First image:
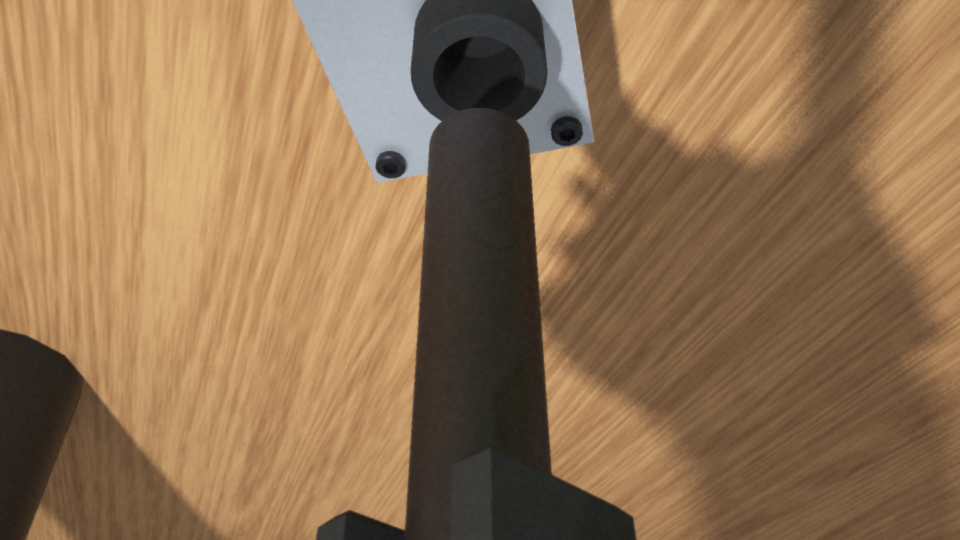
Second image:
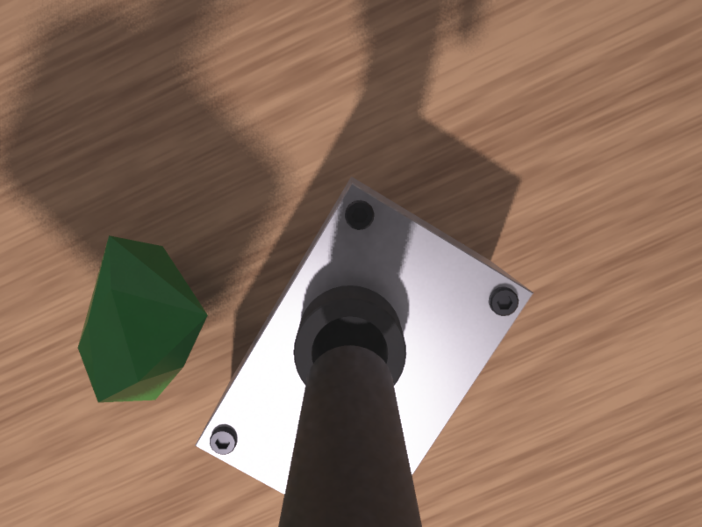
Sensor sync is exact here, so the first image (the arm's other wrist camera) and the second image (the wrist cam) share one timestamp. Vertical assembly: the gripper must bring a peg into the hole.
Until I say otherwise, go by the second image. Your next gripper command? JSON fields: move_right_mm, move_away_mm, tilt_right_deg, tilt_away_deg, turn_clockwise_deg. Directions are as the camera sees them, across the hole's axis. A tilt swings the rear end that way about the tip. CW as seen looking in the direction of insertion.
{"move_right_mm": 0.0, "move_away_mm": -0.1, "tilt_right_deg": 0, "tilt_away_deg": 0, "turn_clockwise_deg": 0}

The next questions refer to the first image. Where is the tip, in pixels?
(479, 148)

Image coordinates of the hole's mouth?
(479, 77)

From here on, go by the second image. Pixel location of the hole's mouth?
(349, 353)

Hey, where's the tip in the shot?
(349, 387)

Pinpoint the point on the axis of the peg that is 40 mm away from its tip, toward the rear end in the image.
(350, 506)

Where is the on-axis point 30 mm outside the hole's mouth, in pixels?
(349, 408)

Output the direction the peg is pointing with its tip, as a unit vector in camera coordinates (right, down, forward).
[0.00, -0.17, 0.99]

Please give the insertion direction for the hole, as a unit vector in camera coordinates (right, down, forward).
[0.00, -0.17, 0.99]

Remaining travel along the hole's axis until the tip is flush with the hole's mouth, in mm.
20.2 mm

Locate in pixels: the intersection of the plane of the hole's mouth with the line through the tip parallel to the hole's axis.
(349, 354)

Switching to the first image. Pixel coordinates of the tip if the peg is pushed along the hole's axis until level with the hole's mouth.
(478, 77)

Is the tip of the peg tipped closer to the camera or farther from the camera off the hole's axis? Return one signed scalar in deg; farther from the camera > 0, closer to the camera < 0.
0
